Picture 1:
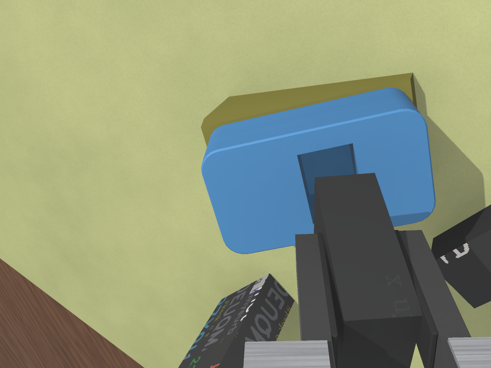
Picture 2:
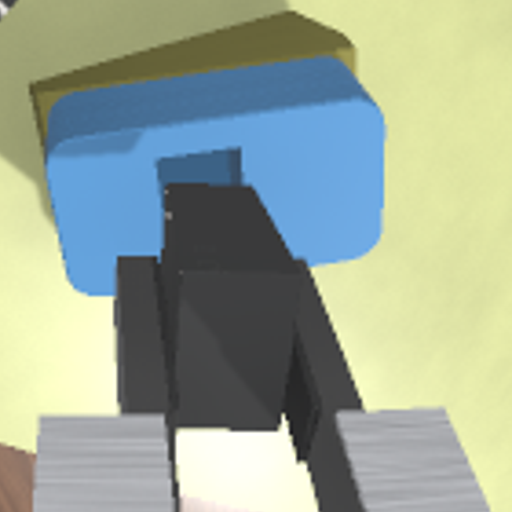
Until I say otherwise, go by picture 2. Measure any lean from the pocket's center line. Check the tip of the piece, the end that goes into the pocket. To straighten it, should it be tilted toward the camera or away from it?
Toward the camera
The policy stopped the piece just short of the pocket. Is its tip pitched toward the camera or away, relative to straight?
Its tip is pitched away from the camera.
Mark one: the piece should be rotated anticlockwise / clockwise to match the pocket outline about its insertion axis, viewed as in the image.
anticlockwise
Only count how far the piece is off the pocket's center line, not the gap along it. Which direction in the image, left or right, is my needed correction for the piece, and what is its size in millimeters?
Right, 1.5 mm
